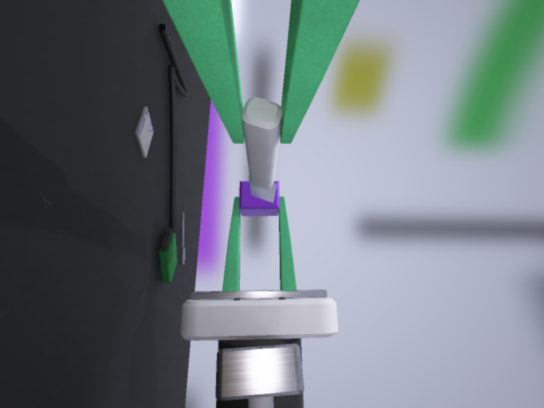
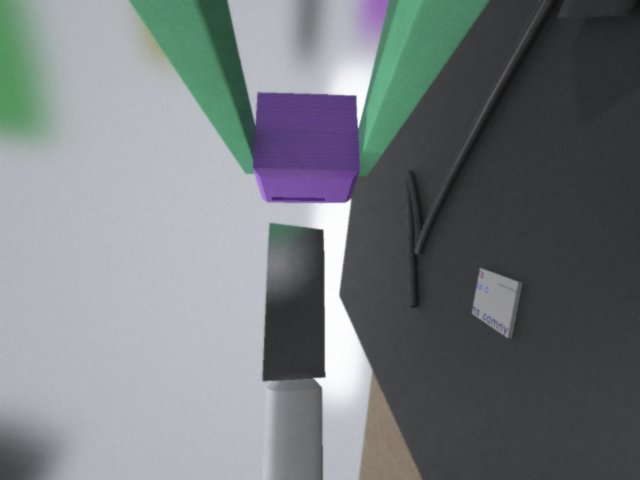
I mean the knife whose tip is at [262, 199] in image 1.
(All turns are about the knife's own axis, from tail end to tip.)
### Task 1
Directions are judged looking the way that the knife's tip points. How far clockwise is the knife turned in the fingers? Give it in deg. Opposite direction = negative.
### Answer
19

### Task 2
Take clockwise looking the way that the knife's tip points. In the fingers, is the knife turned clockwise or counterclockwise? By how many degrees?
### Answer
19° clockwise
